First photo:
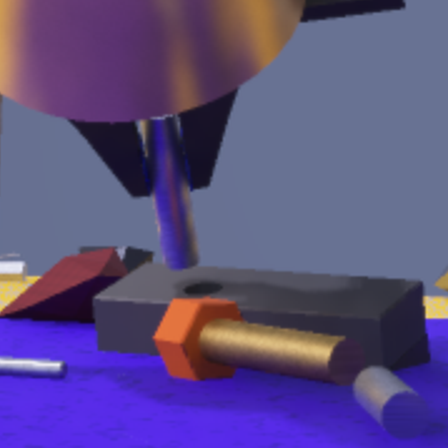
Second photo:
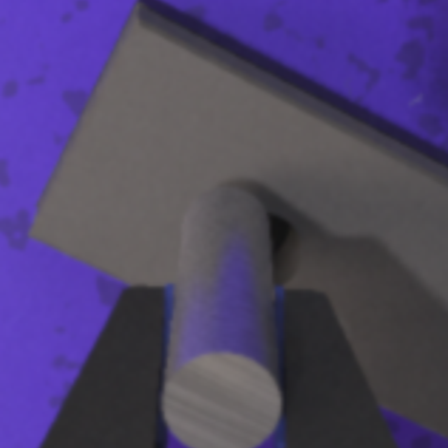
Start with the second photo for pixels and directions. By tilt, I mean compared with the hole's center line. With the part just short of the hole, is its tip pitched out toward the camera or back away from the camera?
Out toward the camera
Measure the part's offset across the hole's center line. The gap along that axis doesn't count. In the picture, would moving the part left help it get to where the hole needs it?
No
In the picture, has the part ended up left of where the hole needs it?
Yes
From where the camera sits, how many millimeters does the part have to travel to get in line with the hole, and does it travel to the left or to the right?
3.3 mm, to the right
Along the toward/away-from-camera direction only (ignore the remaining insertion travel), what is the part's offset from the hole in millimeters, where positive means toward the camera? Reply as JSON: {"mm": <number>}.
{"mm": 6.2}
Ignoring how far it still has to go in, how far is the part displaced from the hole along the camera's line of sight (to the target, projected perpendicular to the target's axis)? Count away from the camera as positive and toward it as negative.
-6.2 mm
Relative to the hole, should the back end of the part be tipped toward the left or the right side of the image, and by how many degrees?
Toward the right side, 5 degrees
